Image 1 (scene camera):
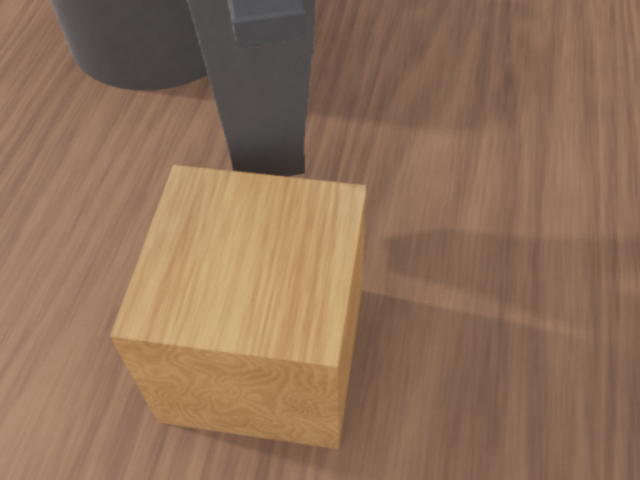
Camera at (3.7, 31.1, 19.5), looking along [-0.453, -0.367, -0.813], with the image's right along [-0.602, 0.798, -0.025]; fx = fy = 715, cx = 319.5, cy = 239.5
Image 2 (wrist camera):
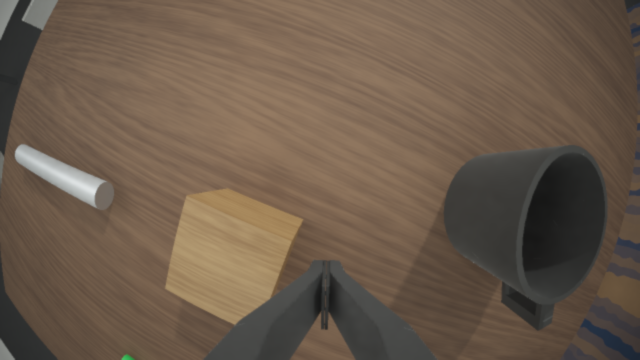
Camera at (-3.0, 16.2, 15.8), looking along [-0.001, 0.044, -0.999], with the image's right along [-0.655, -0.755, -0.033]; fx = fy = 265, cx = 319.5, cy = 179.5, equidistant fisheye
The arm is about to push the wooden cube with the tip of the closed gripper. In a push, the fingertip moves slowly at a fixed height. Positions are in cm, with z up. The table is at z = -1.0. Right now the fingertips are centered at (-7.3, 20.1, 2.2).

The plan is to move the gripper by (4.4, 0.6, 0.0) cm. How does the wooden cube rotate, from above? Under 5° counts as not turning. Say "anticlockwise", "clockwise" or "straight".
anticlockwise
